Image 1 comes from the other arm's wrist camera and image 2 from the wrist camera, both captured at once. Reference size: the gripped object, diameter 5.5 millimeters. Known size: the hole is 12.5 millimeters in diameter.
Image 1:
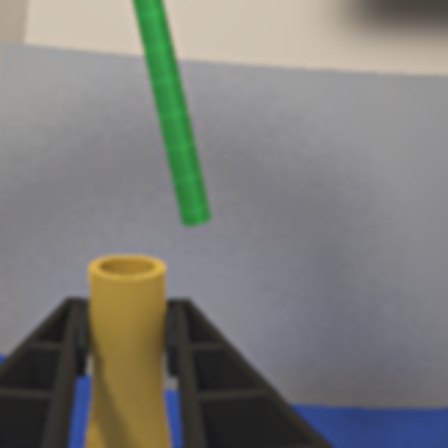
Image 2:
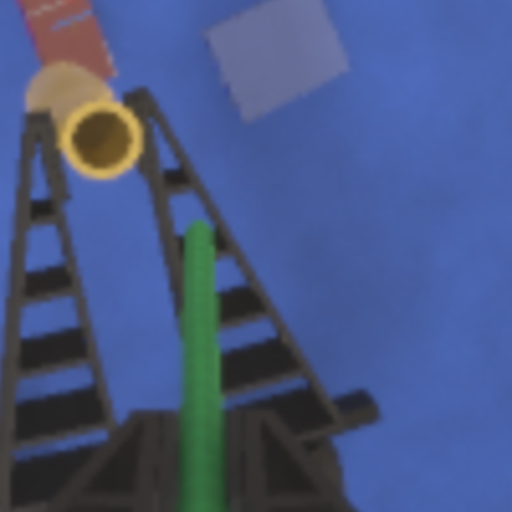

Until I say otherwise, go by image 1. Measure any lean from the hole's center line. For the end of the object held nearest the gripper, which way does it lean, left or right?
left

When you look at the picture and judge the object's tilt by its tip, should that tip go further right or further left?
The tip should go further left.

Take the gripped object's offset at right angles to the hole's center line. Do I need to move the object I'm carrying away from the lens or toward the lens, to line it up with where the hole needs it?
I need to move it away from the lens.

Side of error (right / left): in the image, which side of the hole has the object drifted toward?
Right

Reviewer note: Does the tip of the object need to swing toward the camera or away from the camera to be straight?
The tip needs to swing 3° toward the camera.

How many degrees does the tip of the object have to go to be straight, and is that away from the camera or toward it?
3°, toward the camera
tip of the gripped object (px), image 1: (196, 220)
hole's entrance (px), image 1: (127, 266)
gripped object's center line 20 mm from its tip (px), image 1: (174, 118)
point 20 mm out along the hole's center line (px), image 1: (127, 179)
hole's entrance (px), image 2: (102, 139)
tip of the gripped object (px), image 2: (199, 233)
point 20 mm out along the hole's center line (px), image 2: (115, 153)
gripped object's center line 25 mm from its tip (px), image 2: (199, 274)
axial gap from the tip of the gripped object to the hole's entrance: 16.1 mm
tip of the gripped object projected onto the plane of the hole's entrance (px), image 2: (183, 218)
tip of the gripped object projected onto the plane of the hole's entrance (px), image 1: (195, 300)
